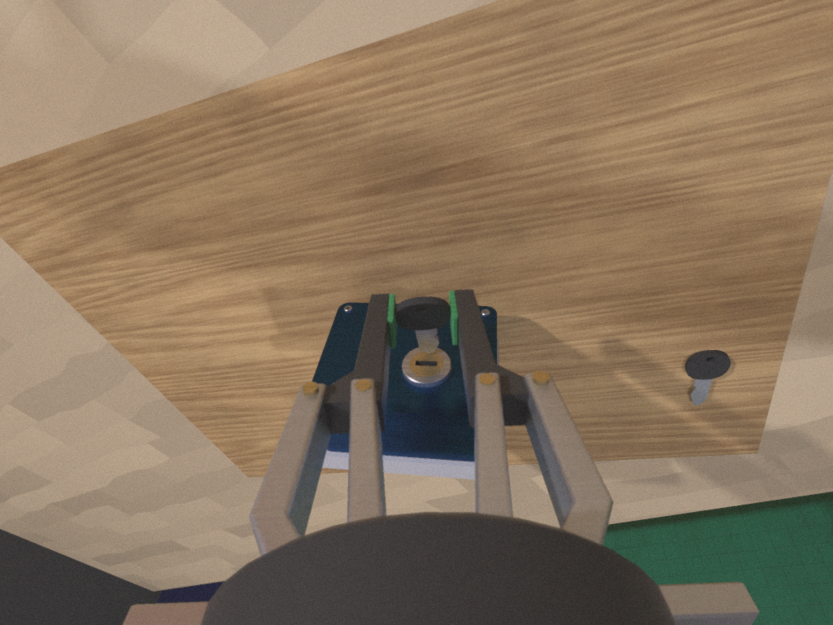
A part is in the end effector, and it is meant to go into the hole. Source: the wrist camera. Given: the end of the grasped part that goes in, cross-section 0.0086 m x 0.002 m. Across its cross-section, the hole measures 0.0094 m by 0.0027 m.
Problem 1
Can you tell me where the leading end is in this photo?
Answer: [430, 350]

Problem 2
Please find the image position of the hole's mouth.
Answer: [426, 363]

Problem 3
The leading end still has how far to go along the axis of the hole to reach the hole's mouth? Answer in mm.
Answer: 1 mm

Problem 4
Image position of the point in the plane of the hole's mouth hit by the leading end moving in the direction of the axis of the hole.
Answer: [430, 353]

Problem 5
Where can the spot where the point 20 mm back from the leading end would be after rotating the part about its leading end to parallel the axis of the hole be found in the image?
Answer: [427, 317]

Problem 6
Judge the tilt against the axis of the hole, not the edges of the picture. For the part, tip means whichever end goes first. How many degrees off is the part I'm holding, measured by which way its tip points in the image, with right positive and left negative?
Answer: 3.1°

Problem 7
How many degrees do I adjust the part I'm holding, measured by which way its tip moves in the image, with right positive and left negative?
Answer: -3.1°

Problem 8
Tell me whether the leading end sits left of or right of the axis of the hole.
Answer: Right

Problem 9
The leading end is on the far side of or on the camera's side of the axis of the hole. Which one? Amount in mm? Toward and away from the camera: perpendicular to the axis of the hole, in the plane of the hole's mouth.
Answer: 6 mm to the far side

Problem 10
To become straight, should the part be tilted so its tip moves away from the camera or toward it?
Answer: It should be tilted so its tip moves toward the camera.

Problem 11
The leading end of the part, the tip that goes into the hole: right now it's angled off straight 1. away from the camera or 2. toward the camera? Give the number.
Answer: 1
